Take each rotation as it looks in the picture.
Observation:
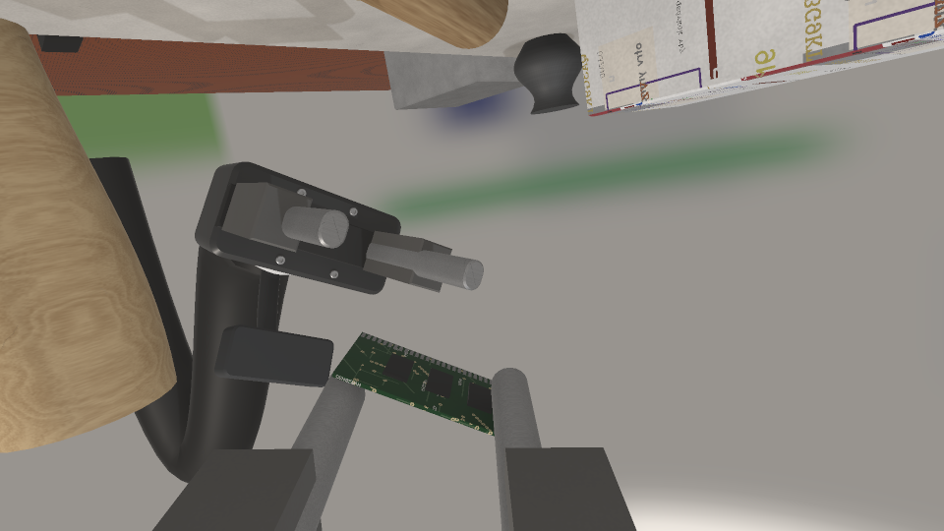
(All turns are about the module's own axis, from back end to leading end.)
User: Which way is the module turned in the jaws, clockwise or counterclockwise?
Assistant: Clockwise
